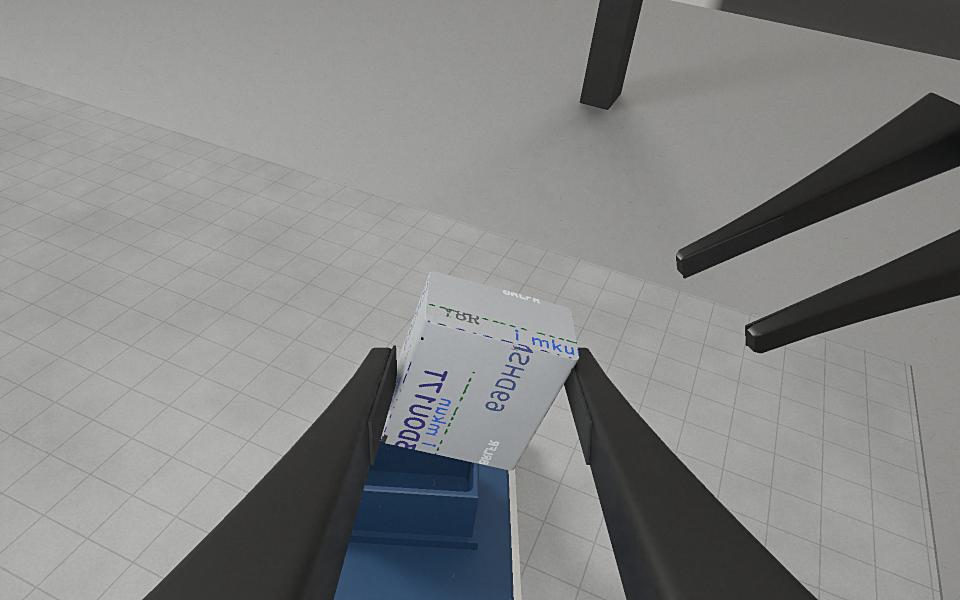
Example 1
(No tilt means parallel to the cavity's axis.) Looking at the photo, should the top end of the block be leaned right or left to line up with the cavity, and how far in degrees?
Left, 13°
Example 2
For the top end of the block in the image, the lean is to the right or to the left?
right
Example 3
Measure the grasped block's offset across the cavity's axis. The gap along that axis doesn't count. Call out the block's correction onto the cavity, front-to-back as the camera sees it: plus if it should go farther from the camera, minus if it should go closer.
+12.3 mm
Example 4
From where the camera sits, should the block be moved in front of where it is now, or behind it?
behind
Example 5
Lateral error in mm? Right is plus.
10.2 mm
